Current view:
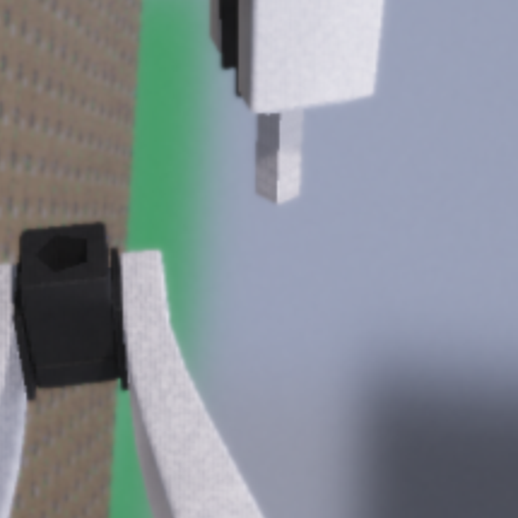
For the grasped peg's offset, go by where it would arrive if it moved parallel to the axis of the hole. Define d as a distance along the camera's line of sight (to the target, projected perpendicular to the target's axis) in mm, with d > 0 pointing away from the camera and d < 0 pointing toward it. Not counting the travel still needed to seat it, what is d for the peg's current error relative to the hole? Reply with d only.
10.2
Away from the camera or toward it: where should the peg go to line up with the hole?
Toward it
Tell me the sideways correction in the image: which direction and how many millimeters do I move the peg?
Left, 33.0 mm
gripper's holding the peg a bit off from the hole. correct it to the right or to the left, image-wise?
to the left
